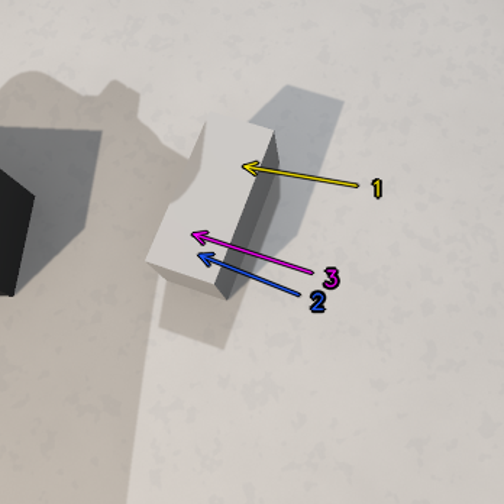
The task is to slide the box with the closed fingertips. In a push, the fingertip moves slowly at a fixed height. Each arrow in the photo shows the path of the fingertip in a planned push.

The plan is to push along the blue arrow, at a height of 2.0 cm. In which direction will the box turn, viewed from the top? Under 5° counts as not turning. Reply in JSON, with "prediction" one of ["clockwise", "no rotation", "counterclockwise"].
{"prediction": "clockwise"}

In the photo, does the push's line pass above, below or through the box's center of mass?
Below it

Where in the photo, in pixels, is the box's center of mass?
[218, 207]

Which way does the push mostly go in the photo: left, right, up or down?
left
